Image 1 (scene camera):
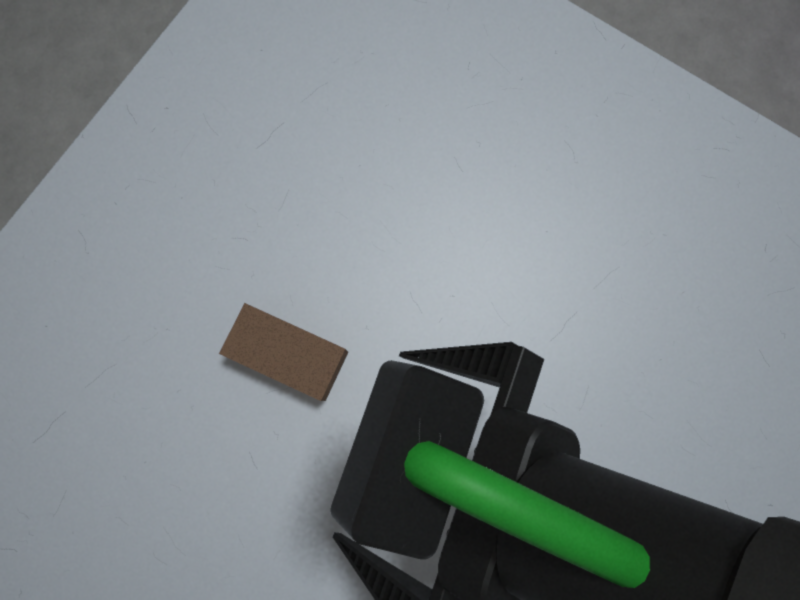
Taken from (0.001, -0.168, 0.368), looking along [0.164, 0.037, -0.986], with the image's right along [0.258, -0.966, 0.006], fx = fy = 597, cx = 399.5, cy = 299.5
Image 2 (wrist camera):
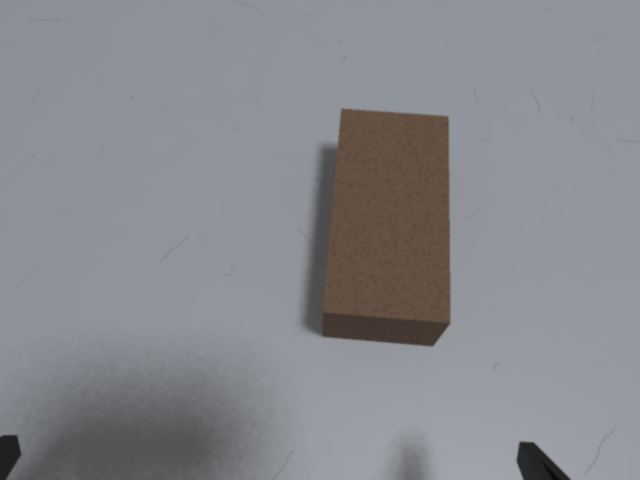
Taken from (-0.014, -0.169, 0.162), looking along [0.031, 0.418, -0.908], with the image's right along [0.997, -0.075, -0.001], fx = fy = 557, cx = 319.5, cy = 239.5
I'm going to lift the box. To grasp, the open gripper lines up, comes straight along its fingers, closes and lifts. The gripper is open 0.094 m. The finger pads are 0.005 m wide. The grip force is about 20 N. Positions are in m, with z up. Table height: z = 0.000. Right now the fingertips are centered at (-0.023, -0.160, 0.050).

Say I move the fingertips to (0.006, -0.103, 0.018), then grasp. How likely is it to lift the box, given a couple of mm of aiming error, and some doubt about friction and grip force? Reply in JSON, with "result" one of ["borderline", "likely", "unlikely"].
{"result": "likely"}
